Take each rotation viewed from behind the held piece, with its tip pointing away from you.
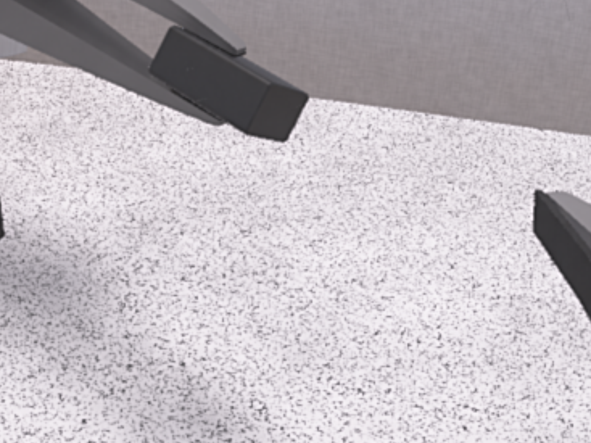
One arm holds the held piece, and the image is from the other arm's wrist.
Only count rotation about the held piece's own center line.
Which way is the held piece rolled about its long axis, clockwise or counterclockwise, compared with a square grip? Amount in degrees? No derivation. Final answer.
Counterclockwise, 25°
